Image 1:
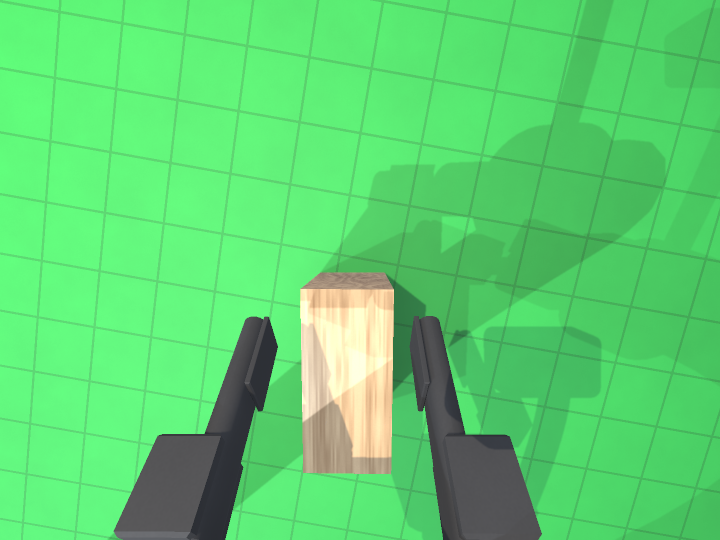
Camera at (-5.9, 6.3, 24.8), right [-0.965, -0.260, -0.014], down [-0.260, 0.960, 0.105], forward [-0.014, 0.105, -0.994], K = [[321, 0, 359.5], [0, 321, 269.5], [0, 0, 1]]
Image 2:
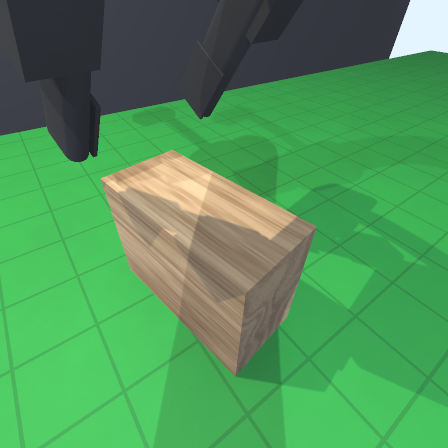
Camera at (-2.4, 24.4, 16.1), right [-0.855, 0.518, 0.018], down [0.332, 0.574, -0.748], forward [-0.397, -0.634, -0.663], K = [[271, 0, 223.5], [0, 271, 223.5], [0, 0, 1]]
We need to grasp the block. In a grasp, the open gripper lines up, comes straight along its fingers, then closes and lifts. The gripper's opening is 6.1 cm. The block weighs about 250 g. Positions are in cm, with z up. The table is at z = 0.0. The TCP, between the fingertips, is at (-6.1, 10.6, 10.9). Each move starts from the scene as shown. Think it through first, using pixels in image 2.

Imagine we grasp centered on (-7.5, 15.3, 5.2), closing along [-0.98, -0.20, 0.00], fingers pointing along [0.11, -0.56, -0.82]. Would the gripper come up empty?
Open fingertips: (167, 275) and (251, 222)
Their height above the table: 5.2 cm
Way in: clear.
The fingers overlap it by 4.1 cm from their tips.
Width at the pads: 5.1 cm
Once gripped, the pads press on it head-on.
Weight: about 250 g
Center of mass: (201, 253)
The pads can hold that.
Answer: No

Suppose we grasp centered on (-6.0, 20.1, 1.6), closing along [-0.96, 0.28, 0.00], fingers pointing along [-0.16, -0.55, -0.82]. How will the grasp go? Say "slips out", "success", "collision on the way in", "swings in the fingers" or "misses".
Open fingertips: (175, 381) and (290, 349)
Their height above the table: 1.6 cm
Way in: clear.
The fingers overlap it by 1.3 cm from their tips.
They meet a corner or a slope.
That's too steep for friction to hold.
Answer: slips out

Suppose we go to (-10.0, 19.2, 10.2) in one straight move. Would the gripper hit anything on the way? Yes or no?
Path of the gripper's tip: (142, 119) to (322, 195)
Height above the table: 10.9 cm to 10.2 cm
Nothing is in the way.
Answer: No
